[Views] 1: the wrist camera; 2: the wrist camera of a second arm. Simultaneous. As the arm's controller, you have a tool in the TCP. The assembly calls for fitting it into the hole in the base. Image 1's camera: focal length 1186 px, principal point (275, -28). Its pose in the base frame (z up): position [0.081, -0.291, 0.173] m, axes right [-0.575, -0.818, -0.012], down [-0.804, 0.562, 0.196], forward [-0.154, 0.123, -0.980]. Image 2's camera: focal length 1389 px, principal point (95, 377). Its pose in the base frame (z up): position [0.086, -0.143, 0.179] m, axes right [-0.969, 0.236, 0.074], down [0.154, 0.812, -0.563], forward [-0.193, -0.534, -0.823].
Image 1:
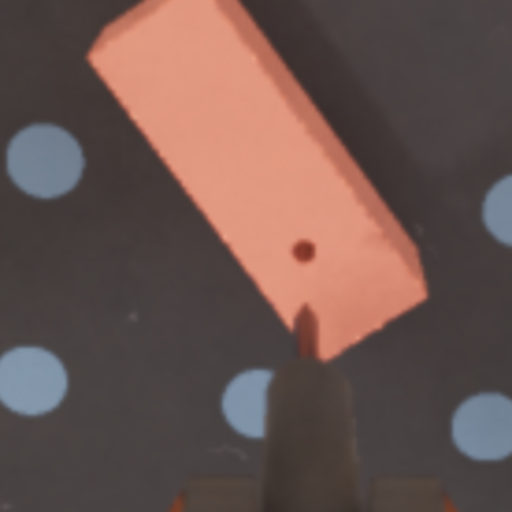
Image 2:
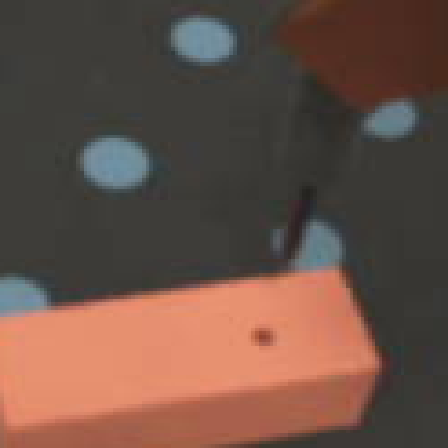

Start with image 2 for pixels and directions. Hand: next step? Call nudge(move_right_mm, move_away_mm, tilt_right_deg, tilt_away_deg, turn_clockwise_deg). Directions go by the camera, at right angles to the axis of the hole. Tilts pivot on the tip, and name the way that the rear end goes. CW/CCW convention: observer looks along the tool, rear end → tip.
nudge(0.0, 0.0, 0, 0, 0)
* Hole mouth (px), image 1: (304, 252)
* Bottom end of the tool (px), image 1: (305, 303)
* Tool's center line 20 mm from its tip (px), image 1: (307, 386)
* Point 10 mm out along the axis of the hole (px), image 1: (304, 284)
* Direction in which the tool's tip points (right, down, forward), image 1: [0.01, -0.19, 0.98]
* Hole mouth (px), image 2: (263, 335)
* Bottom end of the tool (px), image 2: (283, 270)
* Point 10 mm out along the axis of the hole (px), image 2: (276, 294)
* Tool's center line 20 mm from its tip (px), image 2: (311, 170)
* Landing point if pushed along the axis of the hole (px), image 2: (263, 335)
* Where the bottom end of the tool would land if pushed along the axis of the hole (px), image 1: (304, 252)
